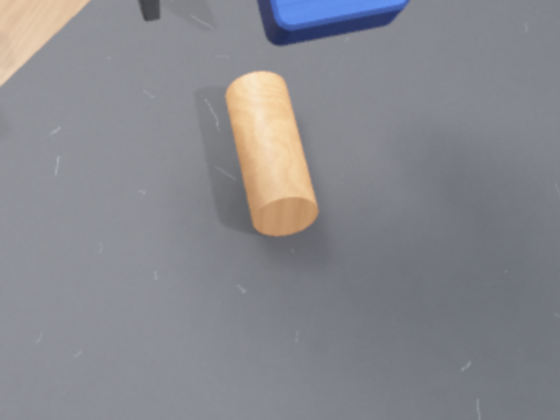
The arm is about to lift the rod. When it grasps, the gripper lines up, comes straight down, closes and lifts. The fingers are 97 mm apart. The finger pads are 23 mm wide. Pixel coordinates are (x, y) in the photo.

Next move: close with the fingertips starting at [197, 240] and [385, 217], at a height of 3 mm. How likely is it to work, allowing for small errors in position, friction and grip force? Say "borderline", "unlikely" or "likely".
likely
